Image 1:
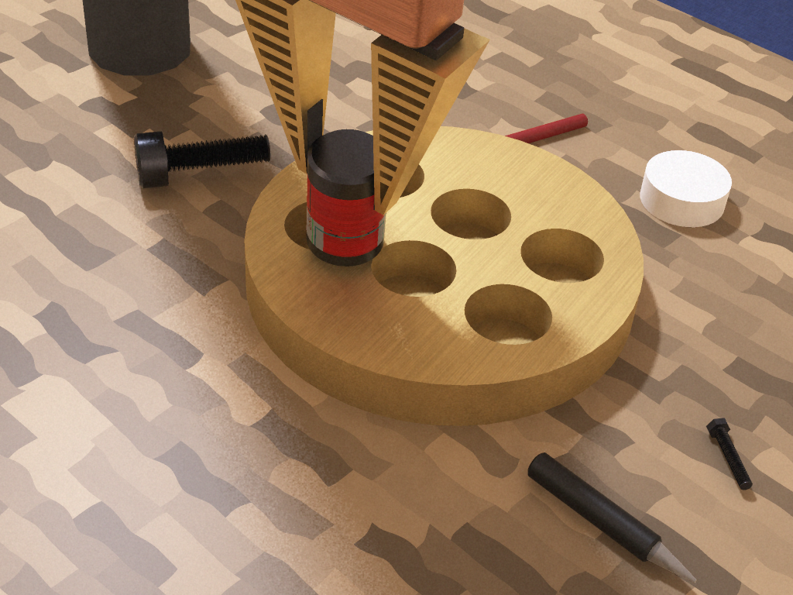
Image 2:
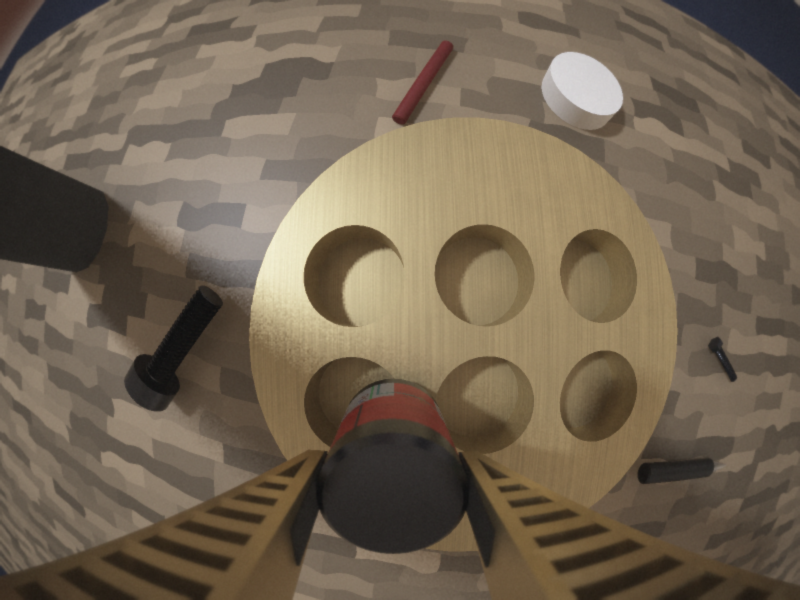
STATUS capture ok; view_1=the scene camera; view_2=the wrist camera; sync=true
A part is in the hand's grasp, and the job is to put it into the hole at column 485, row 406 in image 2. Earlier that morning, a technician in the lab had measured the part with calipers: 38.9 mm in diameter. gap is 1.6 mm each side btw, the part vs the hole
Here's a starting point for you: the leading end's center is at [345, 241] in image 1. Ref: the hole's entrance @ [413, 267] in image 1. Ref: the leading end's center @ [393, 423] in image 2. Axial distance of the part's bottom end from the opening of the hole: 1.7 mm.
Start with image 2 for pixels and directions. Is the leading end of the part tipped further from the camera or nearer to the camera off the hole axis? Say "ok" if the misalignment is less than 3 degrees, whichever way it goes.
nearer

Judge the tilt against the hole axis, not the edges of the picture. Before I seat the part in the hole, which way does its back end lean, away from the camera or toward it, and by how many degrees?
Away from the camera, by 4.8 degrees.

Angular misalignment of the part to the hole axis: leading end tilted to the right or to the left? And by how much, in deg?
left, 1.9 degrees

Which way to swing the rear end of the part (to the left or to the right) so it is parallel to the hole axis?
left
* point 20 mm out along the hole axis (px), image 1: [416, 236]
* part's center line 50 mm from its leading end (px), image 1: [348, 166]
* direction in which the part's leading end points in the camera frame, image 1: [-0.06, 0.67, 0.74]
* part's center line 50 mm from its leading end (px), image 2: [392, 488]
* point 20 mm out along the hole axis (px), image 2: [497, 420]
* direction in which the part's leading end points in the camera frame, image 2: [-0.01, 0.01, 1.00]
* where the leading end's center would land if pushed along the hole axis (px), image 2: [393, 422]
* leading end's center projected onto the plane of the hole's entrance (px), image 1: [345, 243]
